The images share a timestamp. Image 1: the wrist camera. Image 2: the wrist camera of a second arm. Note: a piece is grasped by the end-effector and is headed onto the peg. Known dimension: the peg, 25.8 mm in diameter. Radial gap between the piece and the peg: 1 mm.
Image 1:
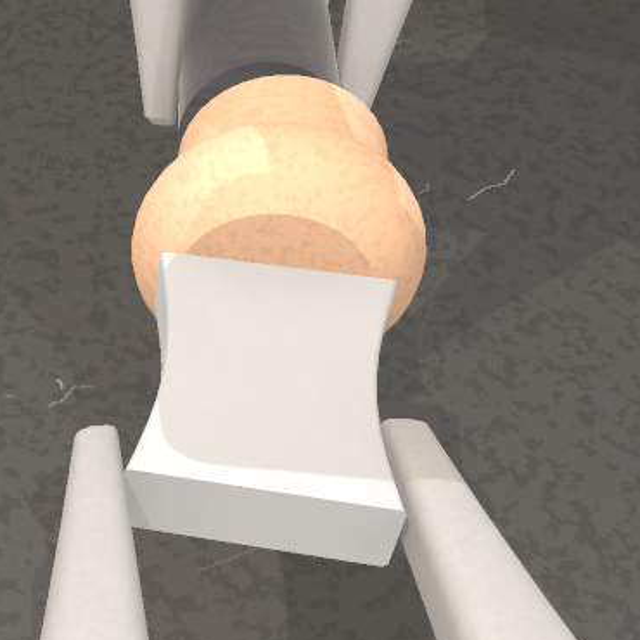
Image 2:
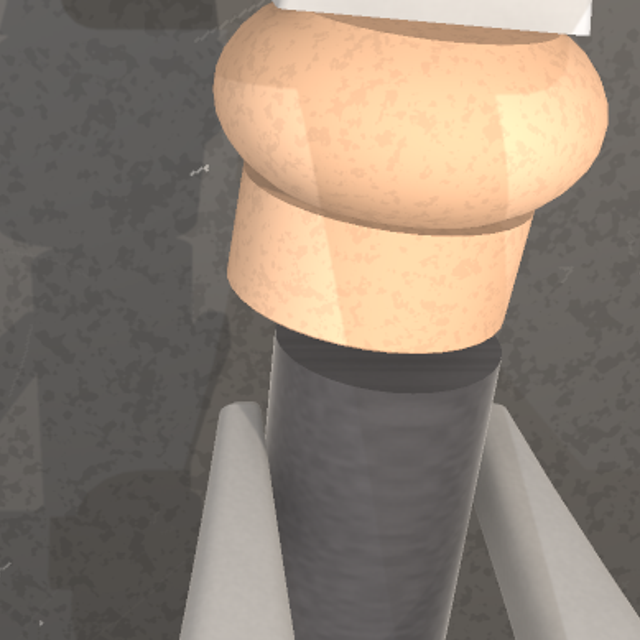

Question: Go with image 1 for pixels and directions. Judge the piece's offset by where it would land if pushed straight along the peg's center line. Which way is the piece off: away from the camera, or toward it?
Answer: away

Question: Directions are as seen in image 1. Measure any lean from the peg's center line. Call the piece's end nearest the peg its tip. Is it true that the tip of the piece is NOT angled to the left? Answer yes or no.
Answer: yes

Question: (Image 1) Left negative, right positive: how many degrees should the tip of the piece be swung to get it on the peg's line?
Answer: -5°

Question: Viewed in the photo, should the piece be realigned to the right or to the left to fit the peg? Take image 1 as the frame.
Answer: Left
